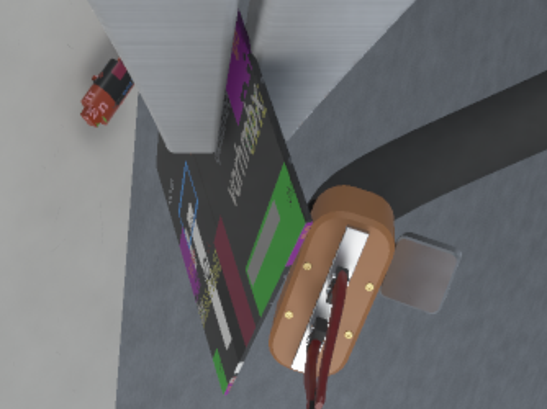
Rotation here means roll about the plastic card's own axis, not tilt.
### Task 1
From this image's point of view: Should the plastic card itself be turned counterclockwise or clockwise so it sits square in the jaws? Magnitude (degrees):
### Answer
15° clockwise
